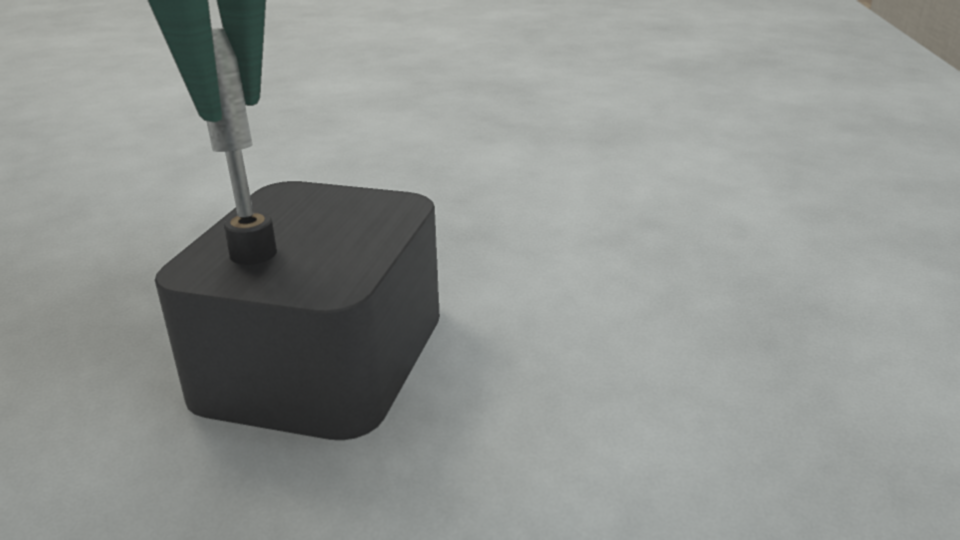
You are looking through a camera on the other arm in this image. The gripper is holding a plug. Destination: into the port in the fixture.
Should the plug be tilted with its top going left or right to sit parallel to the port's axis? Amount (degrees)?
Right, 1.1°
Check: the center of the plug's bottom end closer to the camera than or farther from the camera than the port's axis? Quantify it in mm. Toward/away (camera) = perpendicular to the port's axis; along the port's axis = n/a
Farther, 1.4 mm
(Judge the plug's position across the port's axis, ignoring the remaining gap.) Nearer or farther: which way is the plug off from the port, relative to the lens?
Farther
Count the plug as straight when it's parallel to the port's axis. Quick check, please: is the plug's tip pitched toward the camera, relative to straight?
Yes
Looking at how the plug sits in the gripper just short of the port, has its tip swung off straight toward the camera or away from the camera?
Its tip has swung 9.4° toward the camera.
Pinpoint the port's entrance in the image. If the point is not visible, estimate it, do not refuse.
(247, 220)
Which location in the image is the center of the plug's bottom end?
(246, 216)
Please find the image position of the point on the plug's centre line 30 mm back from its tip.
(223, 98)
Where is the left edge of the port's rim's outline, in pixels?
(238, 221)
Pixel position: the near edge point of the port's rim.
(248, 224)
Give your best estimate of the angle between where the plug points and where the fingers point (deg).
9.5°
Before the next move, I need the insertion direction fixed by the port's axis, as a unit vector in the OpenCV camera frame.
[0.01, 0.87, 0.50]
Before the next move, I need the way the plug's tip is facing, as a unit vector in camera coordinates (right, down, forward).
[0.08, 0.93, 0.36]
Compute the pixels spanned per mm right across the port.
4.1
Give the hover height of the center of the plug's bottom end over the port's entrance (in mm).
0.4 mm
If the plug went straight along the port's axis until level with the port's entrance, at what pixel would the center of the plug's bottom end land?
(246, 218)
